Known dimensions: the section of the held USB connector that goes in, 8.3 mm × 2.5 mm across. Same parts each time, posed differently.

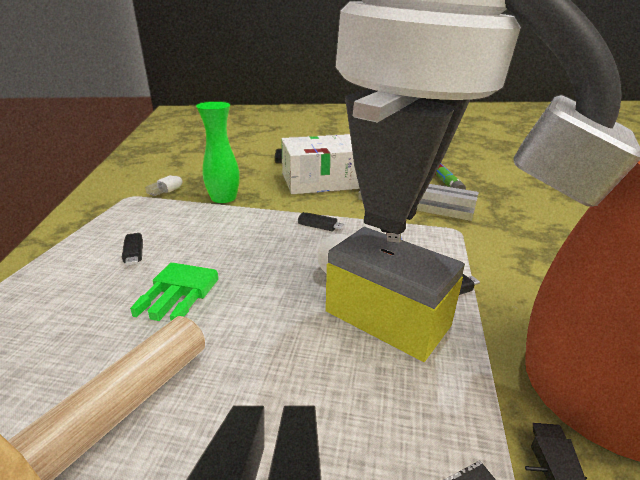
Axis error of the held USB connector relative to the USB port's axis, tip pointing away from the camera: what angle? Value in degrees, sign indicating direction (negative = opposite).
-2.7
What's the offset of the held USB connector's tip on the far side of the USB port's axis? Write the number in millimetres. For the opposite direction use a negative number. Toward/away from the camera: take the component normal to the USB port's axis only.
2.8
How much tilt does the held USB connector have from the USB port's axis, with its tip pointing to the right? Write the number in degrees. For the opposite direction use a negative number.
9.0

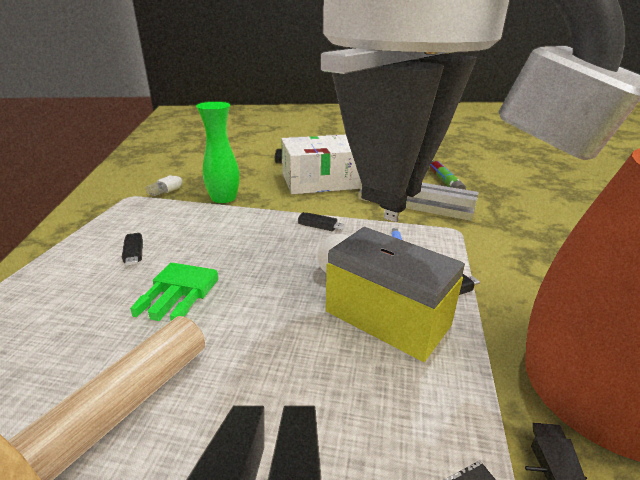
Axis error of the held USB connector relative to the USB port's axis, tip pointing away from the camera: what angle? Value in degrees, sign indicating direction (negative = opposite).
0.0
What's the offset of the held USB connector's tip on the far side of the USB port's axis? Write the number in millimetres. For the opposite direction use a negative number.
0.0
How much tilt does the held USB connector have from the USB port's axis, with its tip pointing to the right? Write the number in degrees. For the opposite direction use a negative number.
0.0

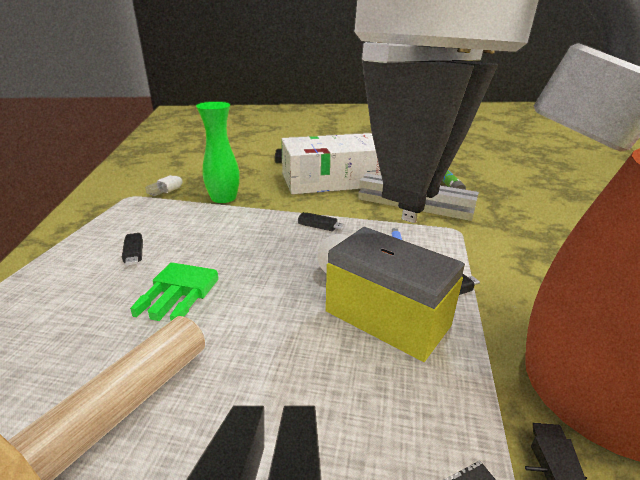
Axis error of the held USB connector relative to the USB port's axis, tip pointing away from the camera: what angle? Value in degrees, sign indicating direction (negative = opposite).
-4.2
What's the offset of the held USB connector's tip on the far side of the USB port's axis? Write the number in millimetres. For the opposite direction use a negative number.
3.0
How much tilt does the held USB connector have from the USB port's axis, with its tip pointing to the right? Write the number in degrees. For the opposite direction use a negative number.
-1.8

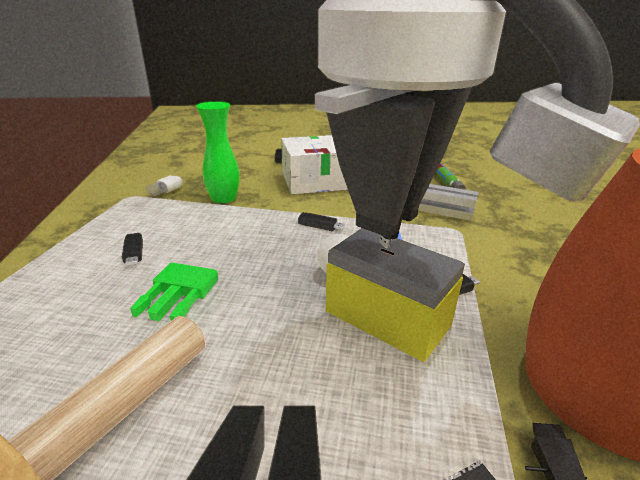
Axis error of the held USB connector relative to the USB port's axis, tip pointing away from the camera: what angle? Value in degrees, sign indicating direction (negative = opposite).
-1.6
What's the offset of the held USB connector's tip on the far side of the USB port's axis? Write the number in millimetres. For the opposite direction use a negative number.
-6.0
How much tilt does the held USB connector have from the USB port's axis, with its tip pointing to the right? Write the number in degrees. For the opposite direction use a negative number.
-4.8
